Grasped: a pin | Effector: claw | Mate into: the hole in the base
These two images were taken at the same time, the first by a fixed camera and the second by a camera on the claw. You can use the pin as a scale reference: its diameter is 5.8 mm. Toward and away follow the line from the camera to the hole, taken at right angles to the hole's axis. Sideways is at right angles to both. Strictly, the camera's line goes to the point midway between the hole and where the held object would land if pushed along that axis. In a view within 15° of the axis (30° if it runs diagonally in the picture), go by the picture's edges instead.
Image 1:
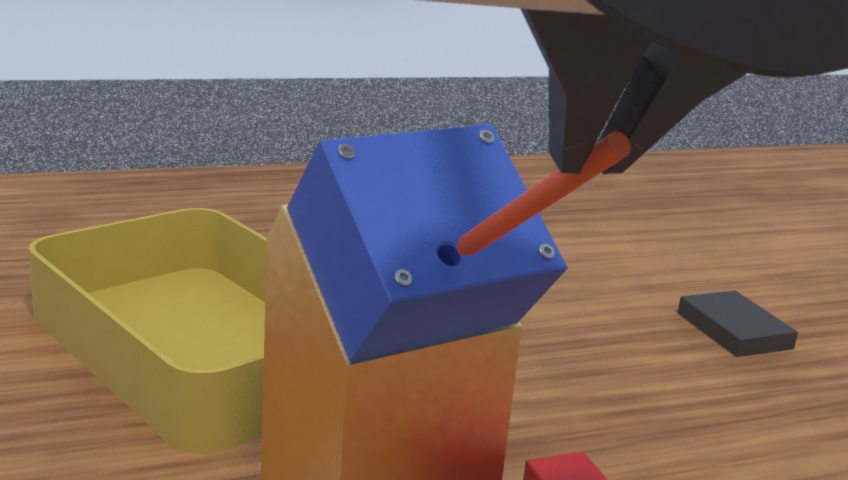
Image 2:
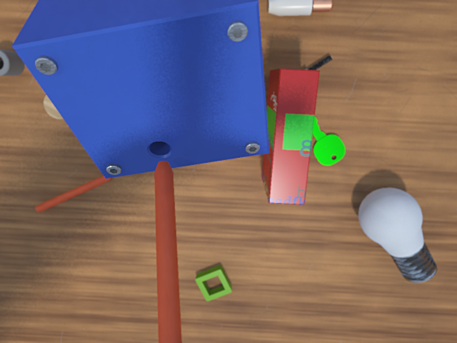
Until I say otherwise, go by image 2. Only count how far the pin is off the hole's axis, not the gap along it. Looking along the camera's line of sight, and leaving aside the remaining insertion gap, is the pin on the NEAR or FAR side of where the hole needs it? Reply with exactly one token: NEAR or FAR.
FAR
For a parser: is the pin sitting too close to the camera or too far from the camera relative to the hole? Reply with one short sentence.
It is too far from the camera.
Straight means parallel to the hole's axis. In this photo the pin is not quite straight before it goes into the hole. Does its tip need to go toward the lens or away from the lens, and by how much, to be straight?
Away from the lens, 13°
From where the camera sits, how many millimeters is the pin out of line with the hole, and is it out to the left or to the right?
1 mm, to the right
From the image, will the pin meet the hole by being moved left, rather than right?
Yes
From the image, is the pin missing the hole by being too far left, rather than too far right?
No
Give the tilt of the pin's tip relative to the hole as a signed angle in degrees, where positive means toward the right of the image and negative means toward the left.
-5°
